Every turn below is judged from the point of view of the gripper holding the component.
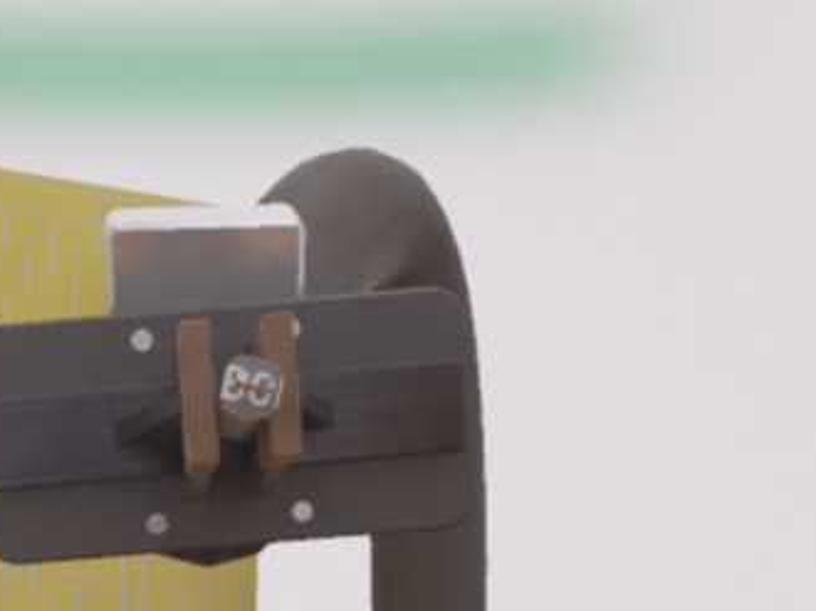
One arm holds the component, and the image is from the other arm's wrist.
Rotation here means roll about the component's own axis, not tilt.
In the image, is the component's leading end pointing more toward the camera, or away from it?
toward
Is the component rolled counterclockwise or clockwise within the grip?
counterclockwise
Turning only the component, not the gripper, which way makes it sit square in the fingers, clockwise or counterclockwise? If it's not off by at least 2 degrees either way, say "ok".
clockwise
